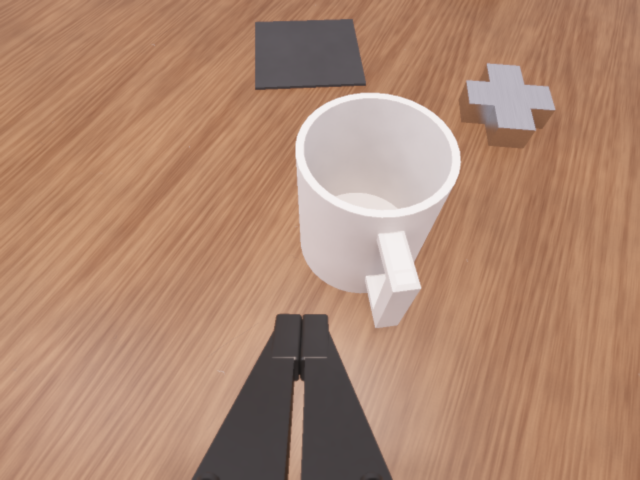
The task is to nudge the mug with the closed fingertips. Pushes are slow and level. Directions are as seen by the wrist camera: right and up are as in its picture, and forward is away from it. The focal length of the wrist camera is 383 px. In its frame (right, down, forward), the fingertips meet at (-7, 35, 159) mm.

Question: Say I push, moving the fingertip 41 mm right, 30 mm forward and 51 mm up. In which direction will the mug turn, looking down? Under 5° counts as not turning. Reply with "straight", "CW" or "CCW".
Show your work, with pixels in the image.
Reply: The push goes from (302, 324) to (387, 208).
In the image, it goes mostly up.
The center of mass is at (367, 216). Projected to the push's height, it's at (373, 187).
The push's line passes right of the center of mass.
Pushing up, right of the center of mass, turns it counterclockwise.
Answer: CCW
